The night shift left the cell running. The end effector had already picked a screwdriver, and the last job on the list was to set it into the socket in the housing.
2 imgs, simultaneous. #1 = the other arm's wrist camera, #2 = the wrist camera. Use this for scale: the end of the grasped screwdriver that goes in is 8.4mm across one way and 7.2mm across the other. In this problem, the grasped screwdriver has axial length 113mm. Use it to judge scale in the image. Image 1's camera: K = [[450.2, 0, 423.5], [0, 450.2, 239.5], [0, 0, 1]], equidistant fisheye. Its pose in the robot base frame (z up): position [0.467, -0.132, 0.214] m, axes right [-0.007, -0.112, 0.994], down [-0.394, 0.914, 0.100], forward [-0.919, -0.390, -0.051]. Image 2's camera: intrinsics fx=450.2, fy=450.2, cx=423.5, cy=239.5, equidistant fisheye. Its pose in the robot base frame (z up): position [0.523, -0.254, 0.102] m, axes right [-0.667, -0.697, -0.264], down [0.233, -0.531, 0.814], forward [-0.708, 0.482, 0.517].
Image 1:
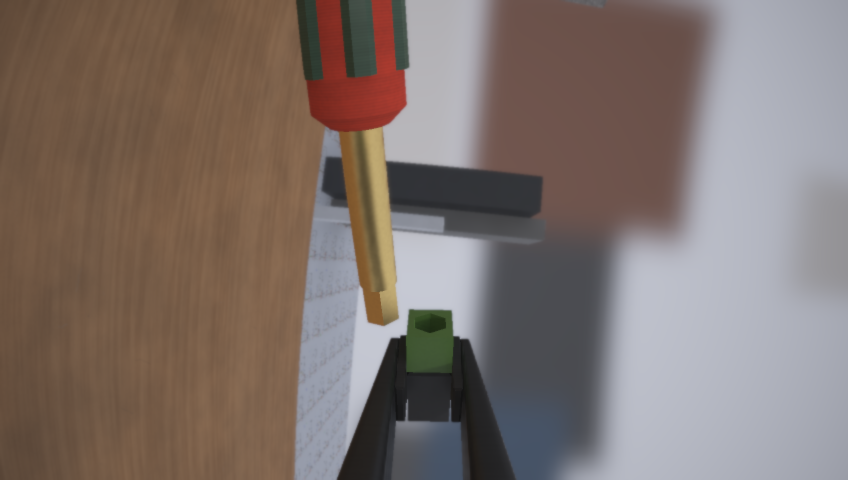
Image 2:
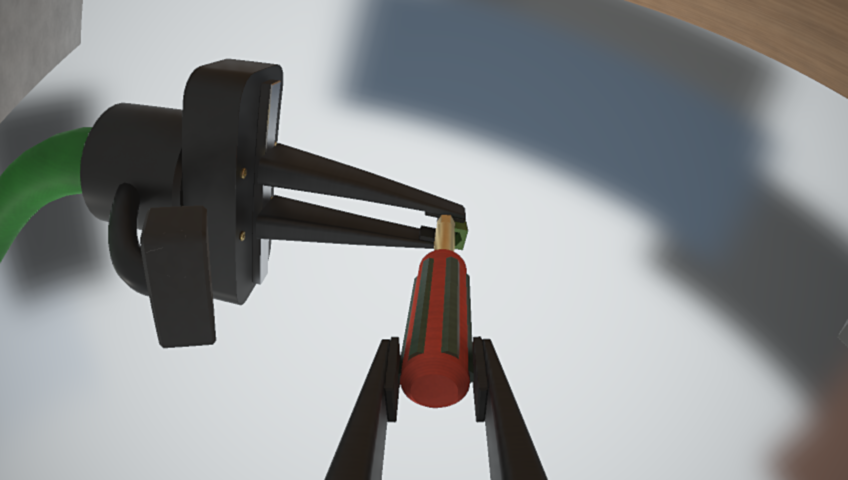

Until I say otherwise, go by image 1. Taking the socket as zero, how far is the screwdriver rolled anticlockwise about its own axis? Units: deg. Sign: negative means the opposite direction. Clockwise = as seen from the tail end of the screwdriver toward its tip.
10
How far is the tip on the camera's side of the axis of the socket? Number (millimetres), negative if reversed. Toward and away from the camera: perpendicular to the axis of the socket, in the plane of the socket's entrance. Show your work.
Image 1: tip at [382, 316], socket at [430, 322]
Image 2: tip at [445, 222], socket at [453, 238]
Let g be the gap along the axis, d the offset away from image 1's camera, and s the offset to the right in image 1
s ≈ -11.4 mm
In image 1 it looks 1.2 mm out along the axis: 0.83 g + 0.56 d + 0.03 s = 1.2
In image 2 it looks -2.5 mm across the axis (right is positive): 0.96 d - 0.29 s = -2.5
Solving: g = 5.9 mm, d = -6.0 mm
=> 6.0
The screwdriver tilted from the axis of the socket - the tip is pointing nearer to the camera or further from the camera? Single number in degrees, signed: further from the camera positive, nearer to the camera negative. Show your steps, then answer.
Tip at [382, 316]
50 mm back along its center line: [357, 98]
If it were straight, that would be at [376, 94]
The difference has a component of 2.8 px nearer to the camera
At about 0.65 px/mm, that's 2.8 / 0.65 = 4.3 mm
Its tail end leans asin(4.3 / 50) = 5° that way, so its tip points further from the camera
=> 5
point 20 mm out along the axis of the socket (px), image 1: [431, 250]
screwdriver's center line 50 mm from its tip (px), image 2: [442, 273]
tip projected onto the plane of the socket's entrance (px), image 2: [445, 216]
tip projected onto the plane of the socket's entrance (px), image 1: [383, 337]
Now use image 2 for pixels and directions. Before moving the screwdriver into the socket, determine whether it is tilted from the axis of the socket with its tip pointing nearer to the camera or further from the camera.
further
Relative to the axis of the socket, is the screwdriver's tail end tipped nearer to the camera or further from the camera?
nearer
